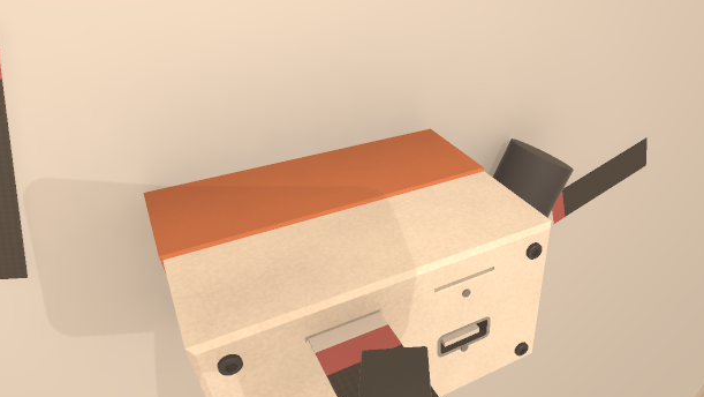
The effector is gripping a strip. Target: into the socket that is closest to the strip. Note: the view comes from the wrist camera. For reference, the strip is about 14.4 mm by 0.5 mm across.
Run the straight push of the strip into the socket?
Yes. It's lined up and straight, so guide it straight in.
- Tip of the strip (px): (345, 326)
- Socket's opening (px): (344, 325)
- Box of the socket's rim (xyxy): [306, 310, 380, 342]
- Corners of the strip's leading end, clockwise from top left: (308, 338), (379, 312), (379, 314), (308, 340)
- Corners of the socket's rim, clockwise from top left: (306, 338), (380, 310), (380, 314), (307, 342)
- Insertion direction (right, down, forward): [-0.52, -0.52, 0.68]
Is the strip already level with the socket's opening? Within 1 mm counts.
Yes
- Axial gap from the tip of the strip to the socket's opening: 0.2 mm
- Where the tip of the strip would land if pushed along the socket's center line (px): (344, 325)
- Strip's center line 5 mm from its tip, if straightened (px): (355, 342)
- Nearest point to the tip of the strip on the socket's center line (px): (345, 326)
